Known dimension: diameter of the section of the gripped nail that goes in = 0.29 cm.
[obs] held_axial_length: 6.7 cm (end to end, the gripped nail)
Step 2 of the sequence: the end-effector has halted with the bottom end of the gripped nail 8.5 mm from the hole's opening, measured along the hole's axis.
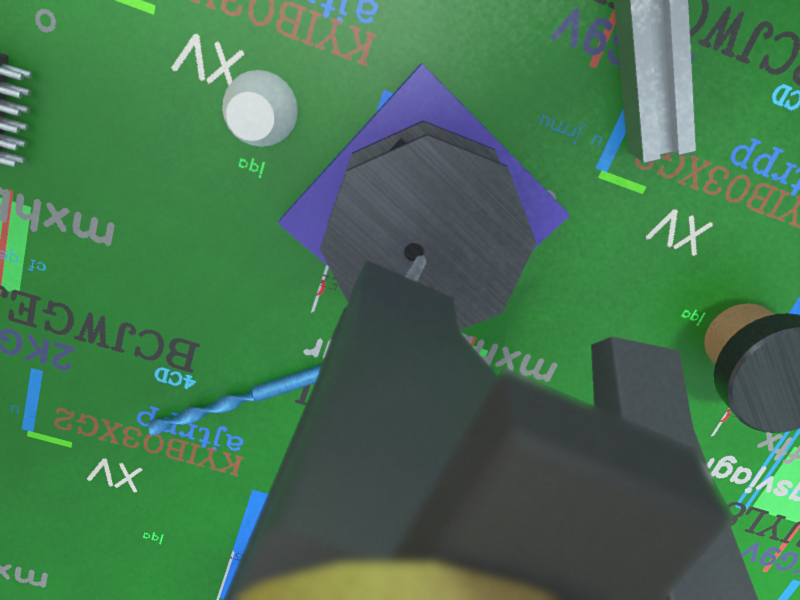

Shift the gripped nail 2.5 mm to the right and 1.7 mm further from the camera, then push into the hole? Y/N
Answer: No. That move goes the wrong way. Swing the gripped nail's tail end 11° to the right and 4° further from the camera, pivoting on its tip. Shift the gripped nail 2.5 mm to the left and 1.7 mm further from the camera. Then guide it straight in.

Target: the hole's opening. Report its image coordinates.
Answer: (413, 252)

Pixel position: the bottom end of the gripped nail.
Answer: (423, 256)

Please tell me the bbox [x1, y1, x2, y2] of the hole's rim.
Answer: [404, 244, 423, 261]

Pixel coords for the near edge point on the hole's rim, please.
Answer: (412, 244)

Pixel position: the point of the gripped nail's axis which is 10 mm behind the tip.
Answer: (417, 268)

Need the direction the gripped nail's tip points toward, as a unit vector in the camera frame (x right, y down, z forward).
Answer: [0.18, -0.36, 0.92]

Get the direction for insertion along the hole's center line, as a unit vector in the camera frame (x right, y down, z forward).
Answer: [-0.02, -0.40, 0.91]

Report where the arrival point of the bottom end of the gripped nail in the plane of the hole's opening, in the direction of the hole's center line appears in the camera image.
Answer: (422, 246)
